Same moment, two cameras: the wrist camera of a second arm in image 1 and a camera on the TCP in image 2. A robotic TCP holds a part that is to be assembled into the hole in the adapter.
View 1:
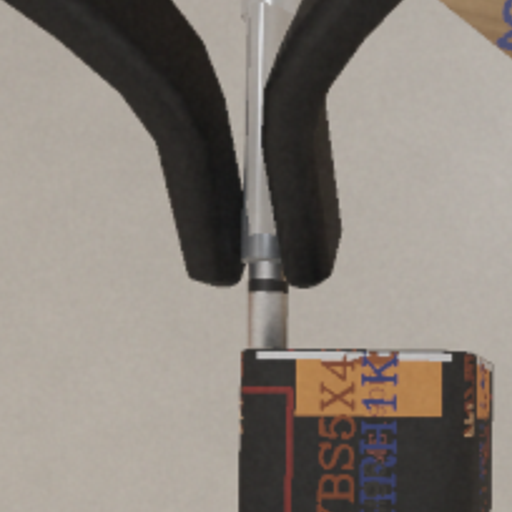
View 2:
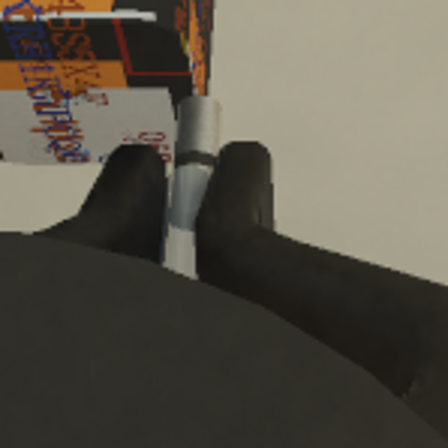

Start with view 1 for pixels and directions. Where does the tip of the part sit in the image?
(267, 349)

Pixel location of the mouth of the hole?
(384, 356)

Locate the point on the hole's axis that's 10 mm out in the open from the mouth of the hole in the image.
(386, 264)

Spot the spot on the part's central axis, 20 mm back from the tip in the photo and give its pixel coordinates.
(270, 166)

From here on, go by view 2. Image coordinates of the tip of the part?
(200, 105)

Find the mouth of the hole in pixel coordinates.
(66, 94)

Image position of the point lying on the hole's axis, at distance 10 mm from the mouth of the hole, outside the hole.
(54, 187)

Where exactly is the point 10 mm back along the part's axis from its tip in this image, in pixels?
(193, 198)

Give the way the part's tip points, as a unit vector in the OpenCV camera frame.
[-0.02, -0.80, 0.60]

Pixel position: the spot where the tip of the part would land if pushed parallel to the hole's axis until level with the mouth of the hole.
(200, 98)

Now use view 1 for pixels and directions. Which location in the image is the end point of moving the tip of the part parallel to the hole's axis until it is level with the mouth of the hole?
(266, 355)
